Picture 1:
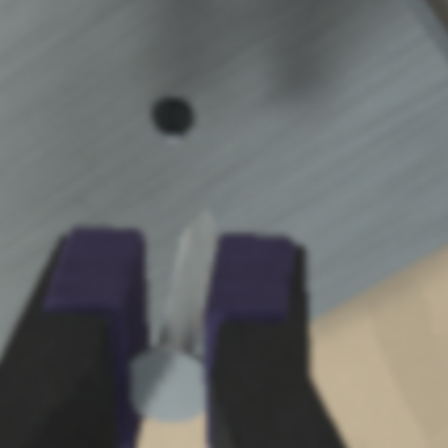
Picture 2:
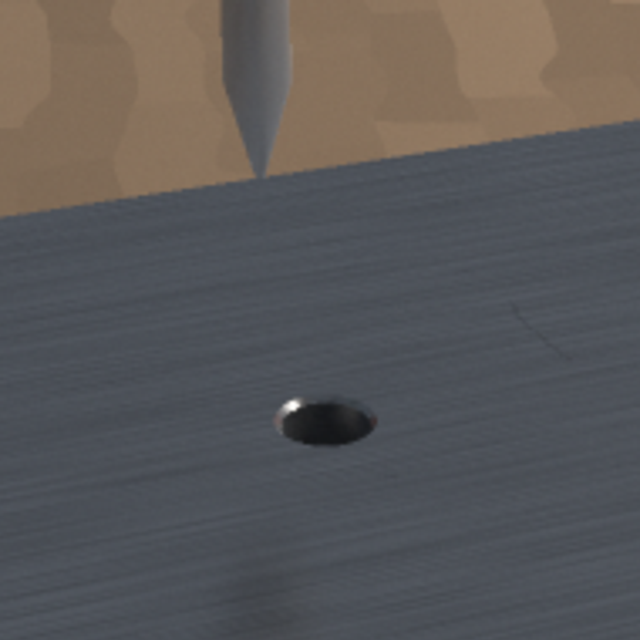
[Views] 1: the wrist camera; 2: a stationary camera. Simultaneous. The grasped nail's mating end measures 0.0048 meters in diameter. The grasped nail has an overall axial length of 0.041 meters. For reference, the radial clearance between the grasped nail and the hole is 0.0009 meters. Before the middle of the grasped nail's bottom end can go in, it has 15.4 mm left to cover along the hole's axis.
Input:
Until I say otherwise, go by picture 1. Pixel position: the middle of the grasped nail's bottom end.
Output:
x=206, y=212

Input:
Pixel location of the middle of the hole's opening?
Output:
x=173, y=118

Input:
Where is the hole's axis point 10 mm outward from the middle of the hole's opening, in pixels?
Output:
x=163, y=149

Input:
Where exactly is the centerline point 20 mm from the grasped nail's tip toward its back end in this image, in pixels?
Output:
x=189, y=289

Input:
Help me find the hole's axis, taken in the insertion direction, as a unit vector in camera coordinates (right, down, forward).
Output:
[-0.01, -0.48, 0.88]

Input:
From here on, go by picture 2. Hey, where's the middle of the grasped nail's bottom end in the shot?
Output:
x=260, y=176

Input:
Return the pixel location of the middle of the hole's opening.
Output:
x=325, y=420

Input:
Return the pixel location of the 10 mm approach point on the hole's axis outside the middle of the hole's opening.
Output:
x=324, y=297

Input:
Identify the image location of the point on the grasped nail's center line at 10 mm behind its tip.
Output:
x=256, y=44

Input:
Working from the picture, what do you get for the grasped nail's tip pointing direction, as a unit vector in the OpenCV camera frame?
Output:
[-0.04, 0.79, 0.62]

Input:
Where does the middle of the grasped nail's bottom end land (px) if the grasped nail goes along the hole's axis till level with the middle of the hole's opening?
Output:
x=265, y=365

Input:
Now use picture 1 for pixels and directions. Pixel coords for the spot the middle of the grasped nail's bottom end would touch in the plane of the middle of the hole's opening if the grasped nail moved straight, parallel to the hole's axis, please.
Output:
x=218, y=160

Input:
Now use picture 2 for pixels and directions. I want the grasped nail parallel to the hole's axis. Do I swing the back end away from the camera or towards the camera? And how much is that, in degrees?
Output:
0°

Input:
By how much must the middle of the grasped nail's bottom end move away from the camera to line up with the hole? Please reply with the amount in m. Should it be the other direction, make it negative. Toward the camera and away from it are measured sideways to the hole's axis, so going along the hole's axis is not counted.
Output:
-0.0083

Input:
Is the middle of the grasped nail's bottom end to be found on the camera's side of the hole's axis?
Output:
no

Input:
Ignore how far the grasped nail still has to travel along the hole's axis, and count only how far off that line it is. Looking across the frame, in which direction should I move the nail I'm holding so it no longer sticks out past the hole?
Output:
To the right.
